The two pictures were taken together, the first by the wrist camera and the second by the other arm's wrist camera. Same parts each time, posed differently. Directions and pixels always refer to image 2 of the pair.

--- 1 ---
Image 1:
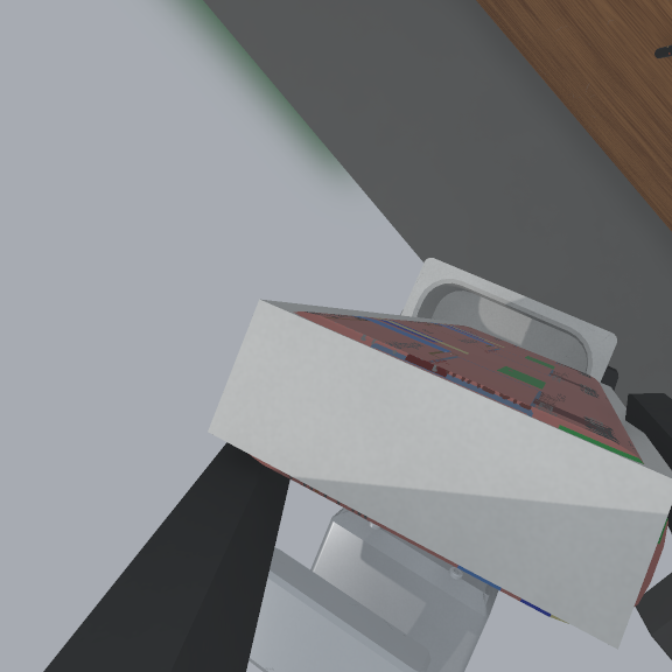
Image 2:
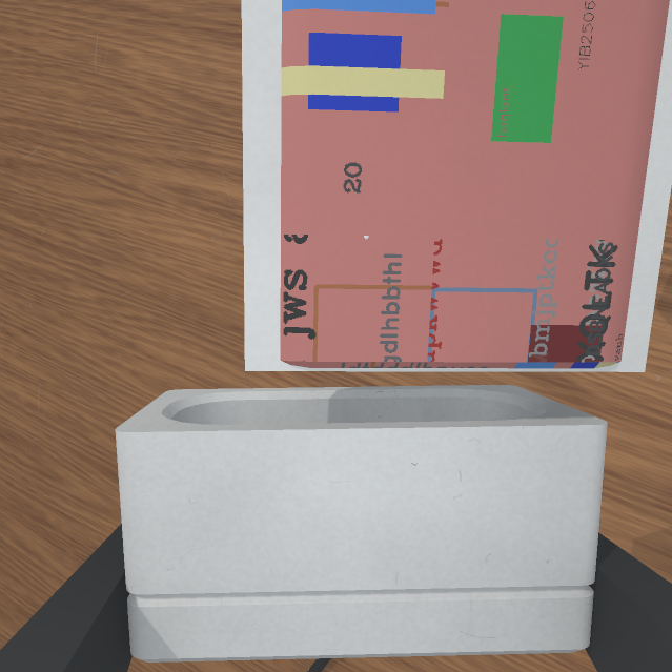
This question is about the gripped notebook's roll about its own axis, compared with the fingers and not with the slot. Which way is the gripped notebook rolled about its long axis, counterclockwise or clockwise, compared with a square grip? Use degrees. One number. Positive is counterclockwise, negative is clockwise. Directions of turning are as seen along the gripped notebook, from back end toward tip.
-22.4
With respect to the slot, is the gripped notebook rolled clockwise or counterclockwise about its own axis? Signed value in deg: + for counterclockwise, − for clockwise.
2.3
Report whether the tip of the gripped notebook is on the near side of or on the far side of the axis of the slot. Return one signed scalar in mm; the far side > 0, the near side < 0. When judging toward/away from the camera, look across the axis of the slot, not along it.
-6.8
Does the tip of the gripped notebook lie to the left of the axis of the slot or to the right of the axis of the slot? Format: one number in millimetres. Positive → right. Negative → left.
12.8
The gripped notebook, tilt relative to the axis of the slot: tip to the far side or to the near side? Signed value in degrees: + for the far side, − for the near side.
2.3
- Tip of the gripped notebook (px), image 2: [432, 360]

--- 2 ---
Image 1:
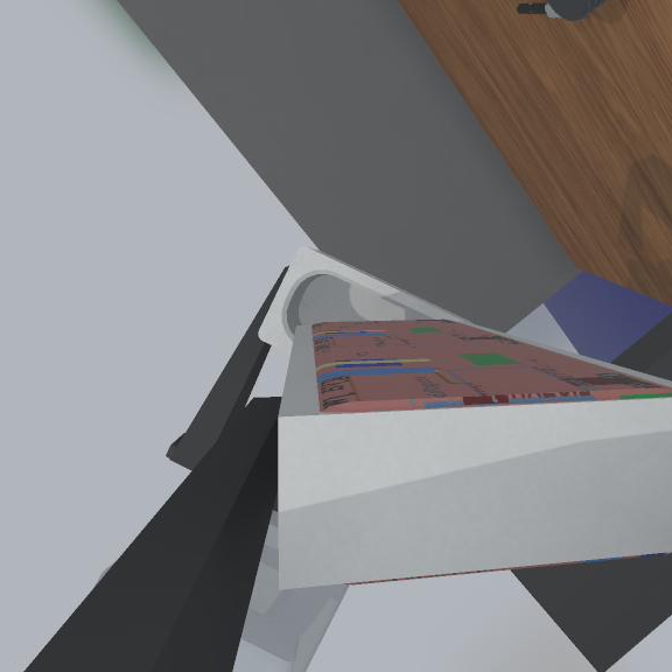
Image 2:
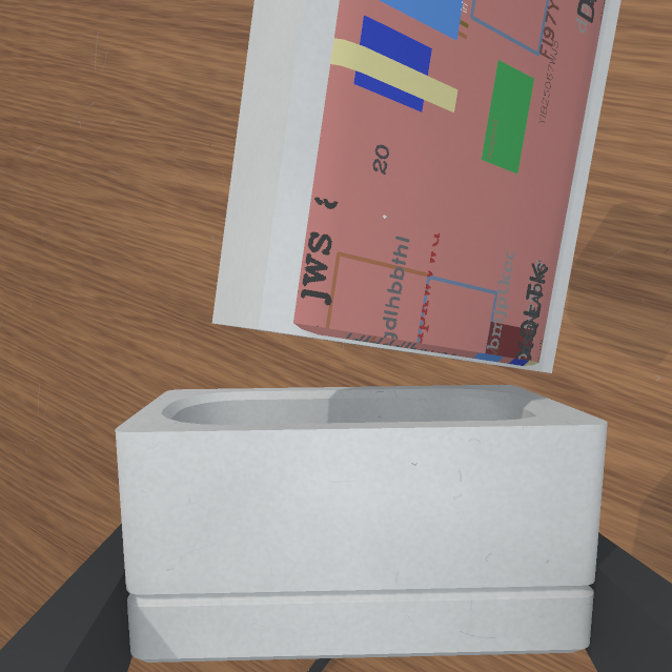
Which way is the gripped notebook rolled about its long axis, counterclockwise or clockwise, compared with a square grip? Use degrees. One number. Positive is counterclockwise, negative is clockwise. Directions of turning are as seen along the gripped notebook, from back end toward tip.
0.0
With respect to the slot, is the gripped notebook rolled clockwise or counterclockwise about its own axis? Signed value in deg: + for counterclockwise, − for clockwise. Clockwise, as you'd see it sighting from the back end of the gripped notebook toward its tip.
25.8
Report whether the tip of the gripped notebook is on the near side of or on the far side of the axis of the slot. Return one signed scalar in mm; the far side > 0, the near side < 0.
-1.3
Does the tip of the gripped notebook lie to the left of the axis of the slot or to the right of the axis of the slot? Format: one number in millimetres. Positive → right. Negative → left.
6.9
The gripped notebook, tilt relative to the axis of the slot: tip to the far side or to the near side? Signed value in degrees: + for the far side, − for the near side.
-5.4
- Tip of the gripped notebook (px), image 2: [393, 349]

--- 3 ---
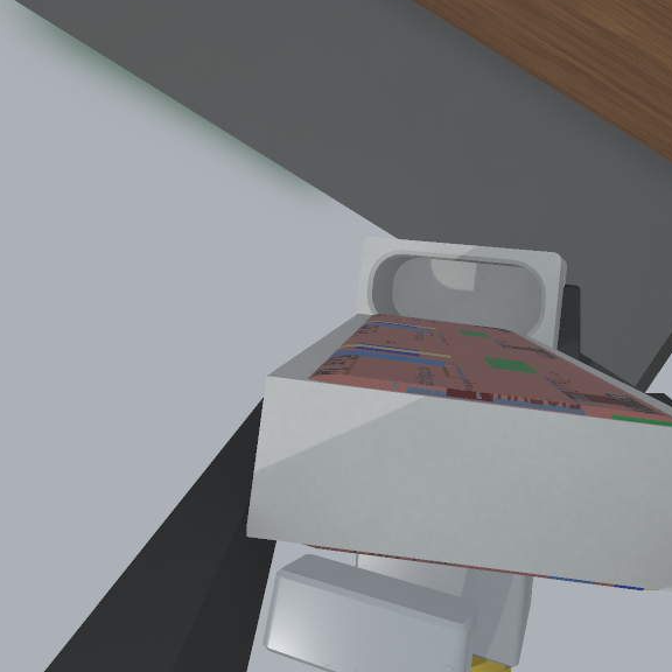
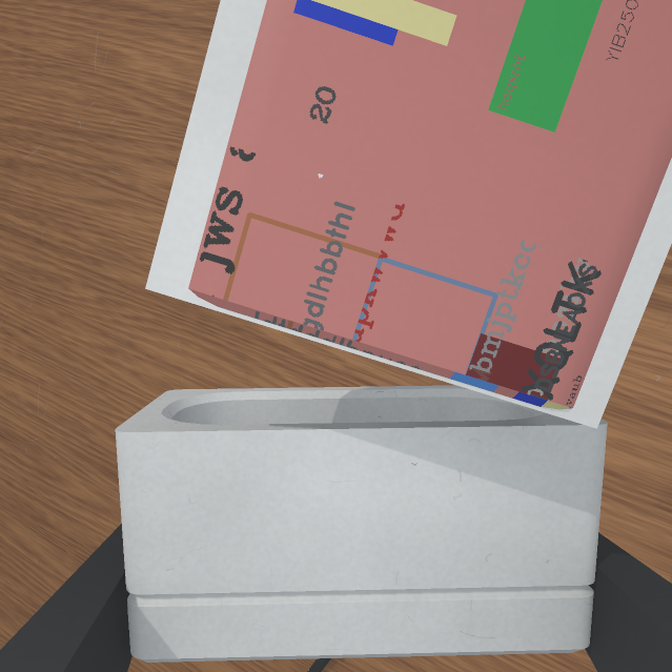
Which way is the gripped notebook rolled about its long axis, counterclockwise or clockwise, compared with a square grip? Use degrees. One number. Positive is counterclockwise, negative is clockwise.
-7.7
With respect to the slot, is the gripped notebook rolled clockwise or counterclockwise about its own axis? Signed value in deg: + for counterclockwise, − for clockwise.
-1.2
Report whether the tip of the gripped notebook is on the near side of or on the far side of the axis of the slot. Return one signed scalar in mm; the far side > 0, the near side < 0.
-18.6
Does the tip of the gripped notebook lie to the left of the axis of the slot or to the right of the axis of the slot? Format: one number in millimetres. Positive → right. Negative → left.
2.7
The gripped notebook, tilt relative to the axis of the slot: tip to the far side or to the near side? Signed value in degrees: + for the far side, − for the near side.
-2.3
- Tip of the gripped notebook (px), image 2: [369, 353]

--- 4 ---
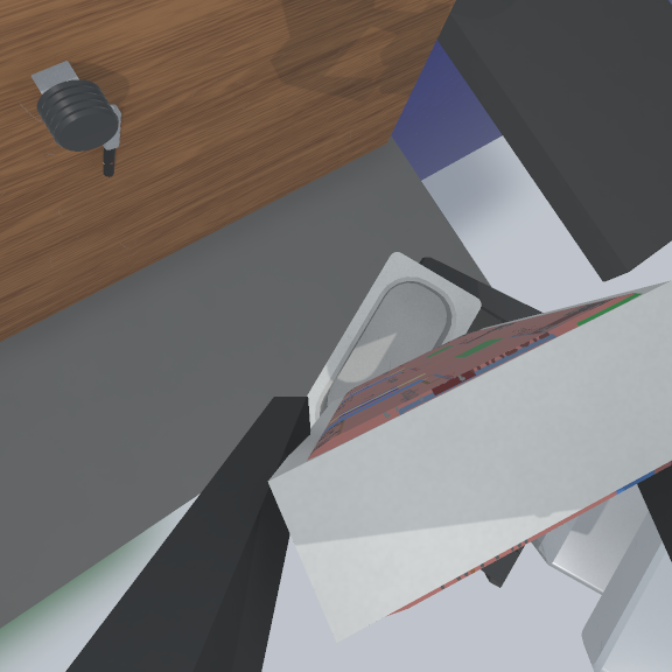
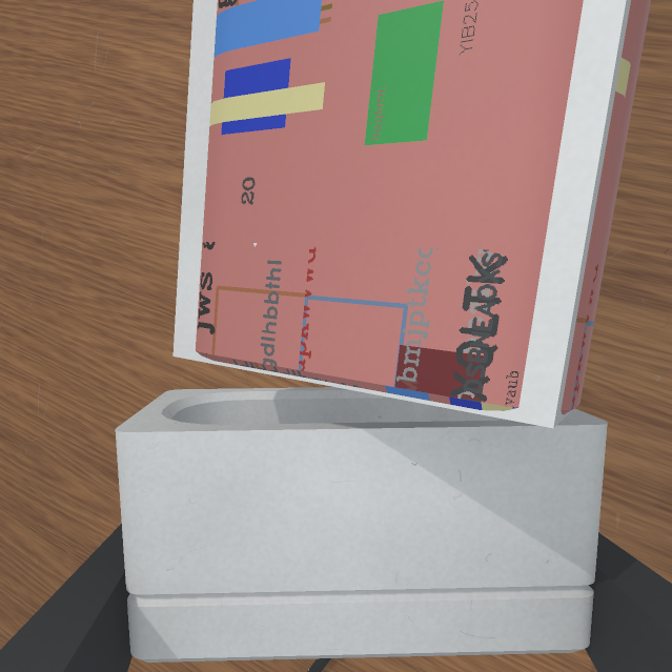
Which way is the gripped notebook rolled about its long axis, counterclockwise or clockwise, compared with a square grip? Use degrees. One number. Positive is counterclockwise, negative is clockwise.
24.9
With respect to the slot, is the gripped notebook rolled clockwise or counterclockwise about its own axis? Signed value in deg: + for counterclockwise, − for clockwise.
-34.2
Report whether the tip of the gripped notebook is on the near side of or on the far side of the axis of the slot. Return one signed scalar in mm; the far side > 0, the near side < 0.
-13.9
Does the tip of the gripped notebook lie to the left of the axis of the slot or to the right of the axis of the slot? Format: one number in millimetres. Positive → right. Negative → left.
1.4
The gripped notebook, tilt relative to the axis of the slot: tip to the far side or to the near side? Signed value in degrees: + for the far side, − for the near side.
-0.9
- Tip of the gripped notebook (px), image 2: [360, 380]
